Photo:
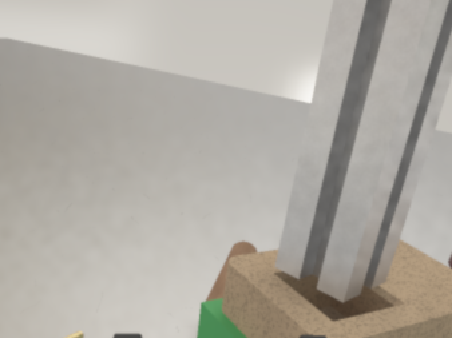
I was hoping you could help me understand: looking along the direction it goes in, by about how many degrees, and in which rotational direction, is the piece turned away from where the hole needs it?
15.7° counterclockwise
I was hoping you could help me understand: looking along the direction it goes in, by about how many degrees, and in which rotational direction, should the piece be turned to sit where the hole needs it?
15.7° clockwise
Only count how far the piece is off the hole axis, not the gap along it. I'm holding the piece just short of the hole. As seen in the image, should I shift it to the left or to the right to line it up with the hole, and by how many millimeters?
To the right, 3.8 mm
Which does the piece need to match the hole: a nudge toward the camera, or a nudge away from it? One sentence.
It needs a nudge toward the camera.
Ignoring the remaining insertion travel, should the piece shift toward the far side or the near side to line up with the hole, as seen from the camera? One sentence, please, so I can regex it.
It should shift toward the near side.
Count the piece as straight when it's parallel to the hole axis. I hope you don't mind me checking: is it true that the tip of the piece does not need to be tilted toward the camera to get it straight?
Yes
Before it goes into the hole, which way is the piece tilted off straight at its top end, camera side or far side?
Far side
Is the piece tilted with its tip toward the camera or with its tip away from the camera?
It's tilted 2.7° with its tip toward the camera.
